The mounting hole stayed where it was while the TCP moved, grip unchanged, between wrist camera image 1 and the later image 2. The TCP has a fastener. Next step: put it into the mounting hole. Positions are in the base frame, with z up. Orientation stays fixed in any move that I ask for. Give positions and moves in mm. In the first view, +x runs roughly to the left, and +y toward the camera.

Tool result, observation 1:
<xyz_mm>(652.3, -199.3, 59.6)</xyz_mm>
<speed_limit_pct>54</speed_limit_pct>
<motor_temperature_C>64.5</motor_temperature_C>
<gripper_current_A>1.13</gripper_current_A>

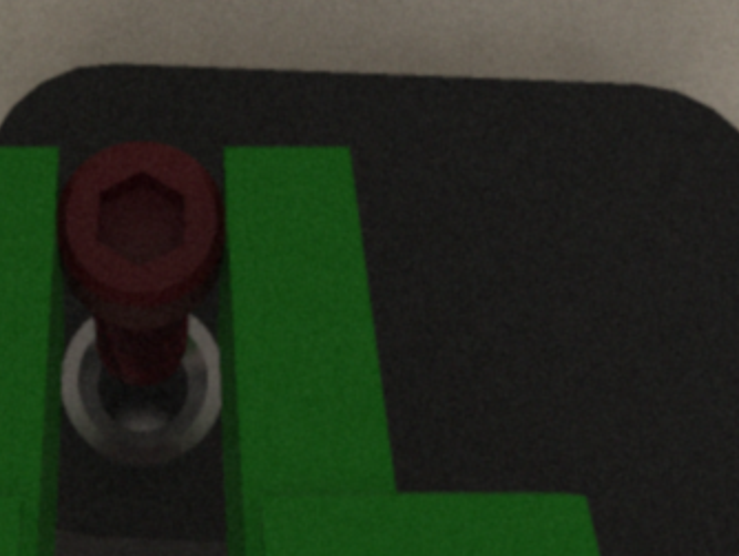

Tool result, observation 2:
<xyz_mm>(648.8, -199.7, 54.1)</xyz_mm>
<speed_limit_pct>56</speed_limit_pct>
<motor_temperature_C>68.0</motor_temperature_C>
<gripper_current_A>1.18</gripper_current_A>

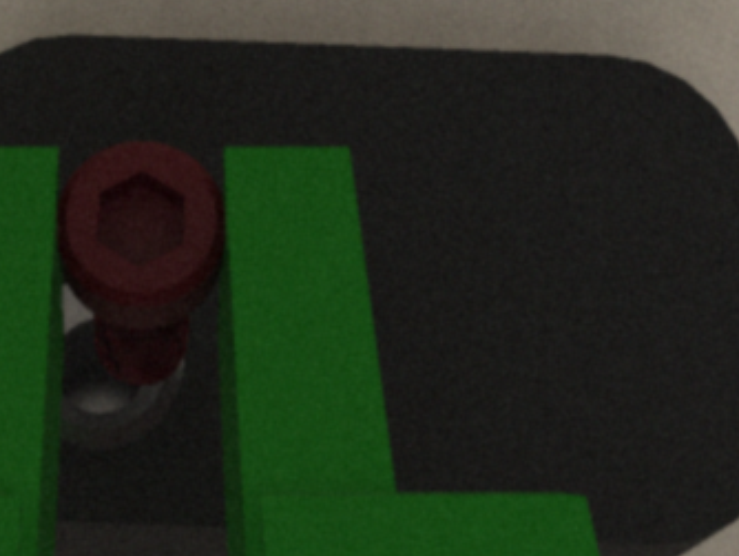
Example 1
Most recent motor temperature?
68.0 C
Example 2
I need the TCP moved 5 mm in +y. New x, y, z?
(648.8, -194.7, 54.1)
